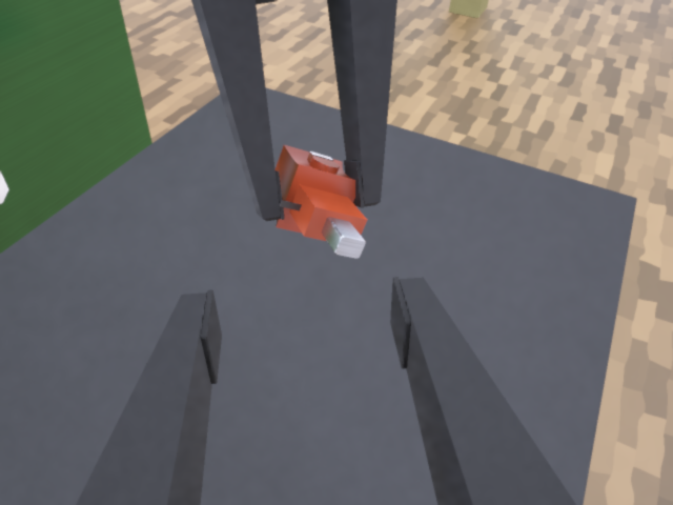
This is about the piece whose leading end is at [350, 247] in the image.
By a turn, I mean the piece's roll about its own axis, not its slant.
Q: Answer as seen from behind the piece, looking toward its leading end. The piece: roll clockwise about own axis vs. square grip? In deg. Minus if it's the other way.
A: -23.2
